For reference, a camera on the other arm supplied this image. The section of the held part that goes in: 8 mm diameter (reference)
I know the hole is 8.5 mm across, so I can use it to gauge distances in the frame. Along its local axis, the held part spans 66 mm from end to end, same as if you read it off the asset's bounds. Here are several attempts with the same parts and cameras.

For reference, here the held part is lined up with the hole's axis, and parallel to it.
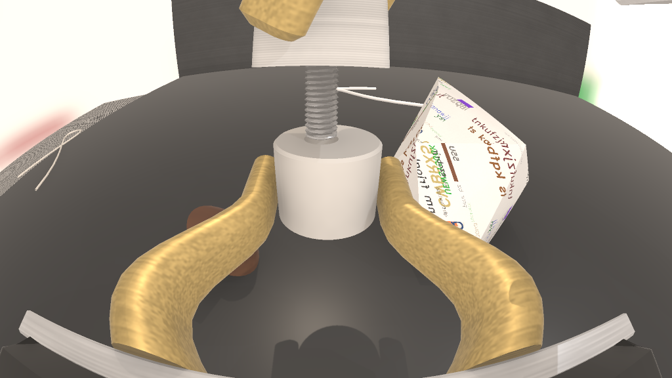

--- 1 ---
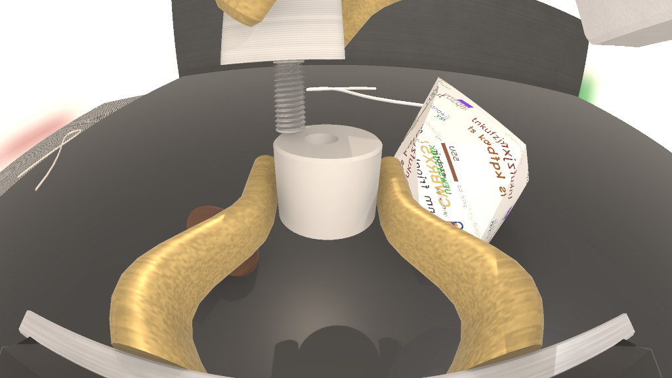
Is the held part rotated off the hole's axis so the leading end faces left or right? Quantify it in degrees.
0.5 deg right
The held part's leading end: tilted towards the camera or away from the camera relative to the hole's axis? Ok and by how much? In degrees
3.2 deg towards
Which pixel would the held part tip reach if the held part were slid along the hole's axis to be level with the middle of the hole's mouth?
x=290, y=134
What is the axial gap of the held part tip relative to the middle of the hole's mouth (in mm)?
1.1

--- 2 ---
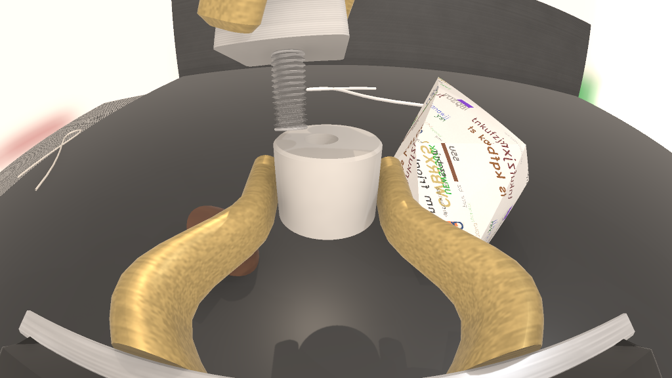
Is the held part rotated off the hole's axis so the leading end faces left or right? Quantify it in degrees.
2.0 deg right
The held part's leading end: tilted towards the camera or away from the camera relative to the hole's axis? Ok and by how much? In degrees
13.9 deg towards
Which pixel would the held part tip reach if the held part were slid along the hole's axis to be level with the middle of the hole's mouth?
x=291, y=144
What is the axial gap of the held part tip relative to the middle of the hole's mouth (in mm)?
3.6

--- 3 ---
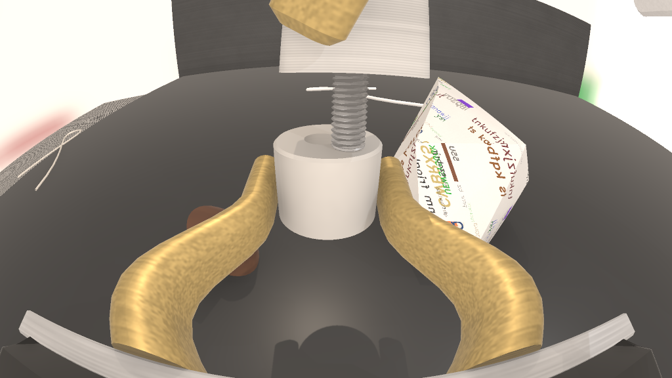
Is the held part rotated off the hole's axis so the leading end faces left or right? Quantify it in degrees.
0.0 deg
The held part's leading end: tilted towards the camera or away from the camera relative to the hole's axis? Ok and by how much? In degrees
0.0 deg
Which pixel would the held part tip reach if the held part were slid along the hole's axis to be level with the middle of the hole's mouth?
x=347, y=146
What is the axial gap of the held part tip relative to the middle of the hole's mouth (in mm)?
0.1

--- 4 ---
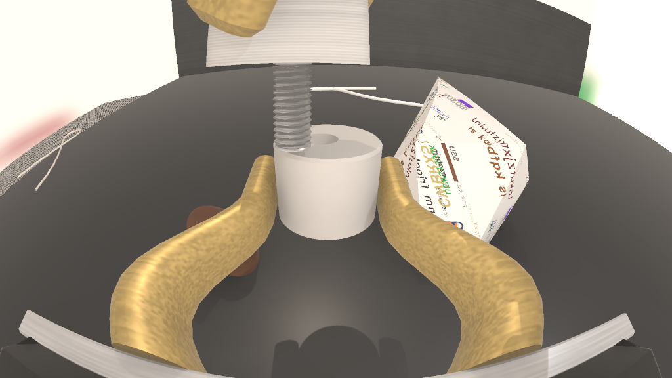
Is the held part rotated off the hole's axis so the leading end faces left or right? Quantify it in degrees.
1.1 deg left
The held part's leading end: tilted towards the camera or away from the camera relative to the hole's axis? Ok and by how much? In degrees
1.8 deg towards
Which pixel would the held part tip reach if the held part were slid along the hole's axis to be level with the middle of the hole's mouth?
x=293, y=154
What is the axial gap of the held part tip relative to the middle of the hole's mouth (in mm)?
1.7

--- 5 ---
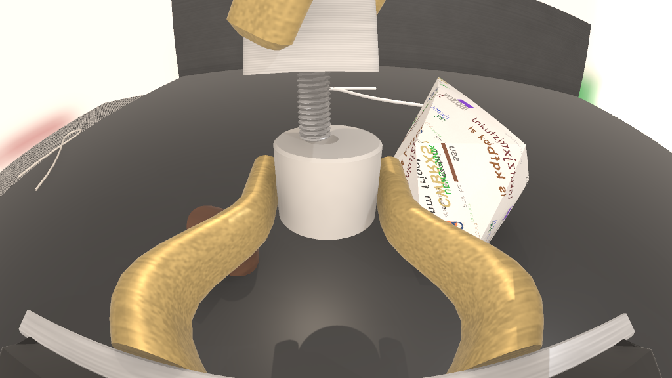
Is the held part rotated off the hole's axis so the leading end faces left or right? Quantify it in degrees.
1.2 deg right
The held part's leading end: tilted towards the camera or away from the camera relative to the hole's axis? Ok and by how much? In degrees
2.2 deg away
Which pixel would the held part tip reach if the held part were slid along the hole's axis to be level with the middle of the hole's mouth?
x=314, y=137
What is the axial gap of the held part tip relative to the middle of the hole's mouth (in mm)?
0.3

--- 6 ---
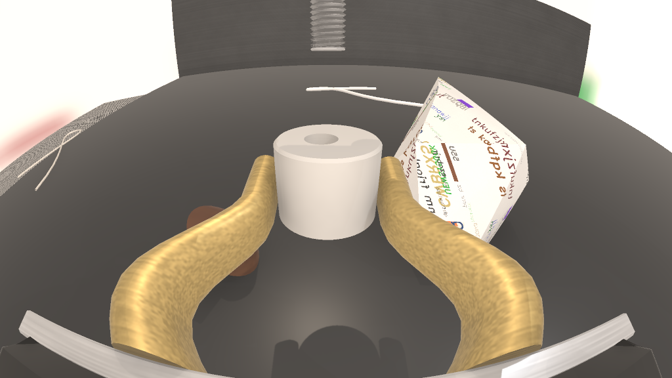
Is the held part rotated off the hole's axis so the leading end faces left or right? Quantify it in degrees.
1.1 deg right
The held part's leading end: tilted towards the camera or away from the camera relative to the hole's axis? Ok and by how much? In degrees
2.7 deg towards
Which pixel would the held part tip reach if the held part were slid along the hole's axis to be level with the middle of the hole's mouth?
x=326, y=139
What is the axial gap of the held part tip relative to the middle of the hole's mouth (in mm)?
21.4

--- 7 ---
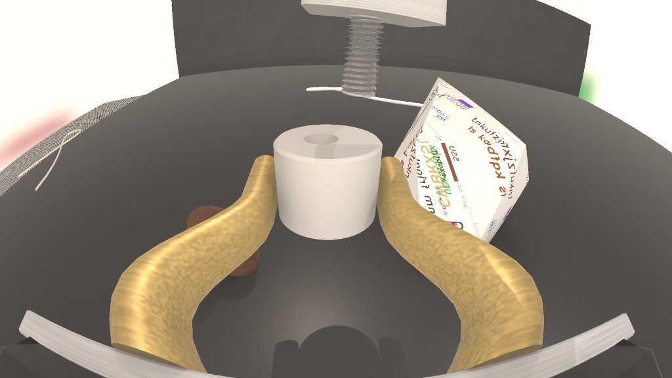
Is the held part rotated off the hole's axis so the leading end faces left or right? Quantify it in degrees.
4.4 deg left
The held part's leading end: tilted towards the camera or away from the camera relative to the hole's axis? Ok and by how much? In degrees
1.6 deg away
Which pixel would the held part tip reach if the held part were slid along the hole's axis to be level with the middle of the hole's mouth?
x=355, y=141
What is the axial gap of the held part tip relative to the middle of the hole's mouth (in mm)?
11.8
